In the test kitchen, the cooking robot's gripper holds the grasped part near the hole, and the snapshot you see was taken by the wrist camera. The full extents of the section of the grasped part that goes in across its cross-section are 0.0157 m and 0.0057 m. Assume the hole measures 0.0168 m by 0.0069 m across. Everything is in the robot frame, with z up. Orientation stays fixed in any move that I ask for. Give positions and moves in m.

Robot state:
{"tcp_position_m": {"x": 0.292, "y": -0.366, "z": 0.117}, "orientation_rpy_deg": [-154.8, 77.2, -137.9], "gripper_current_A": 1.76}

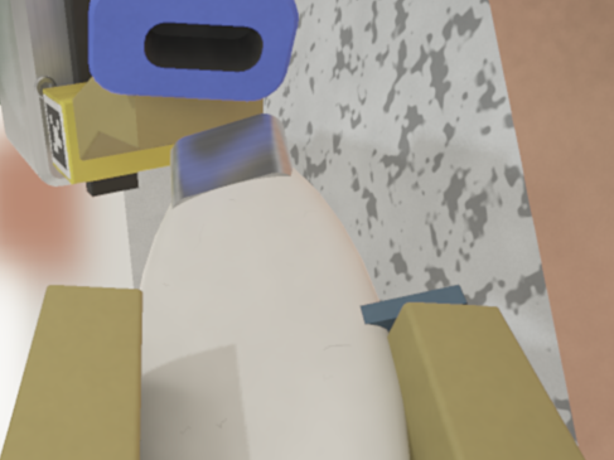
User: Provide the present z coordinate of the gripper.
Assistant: 0.117
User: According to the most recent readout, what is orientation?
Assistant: [-154.8, 77.2, -137.9]
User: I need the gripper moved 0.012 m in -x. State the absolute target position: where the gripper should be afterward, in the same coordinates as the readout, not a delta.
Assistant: {"x": 0.280, "y": -0.366, "z": 0.117}
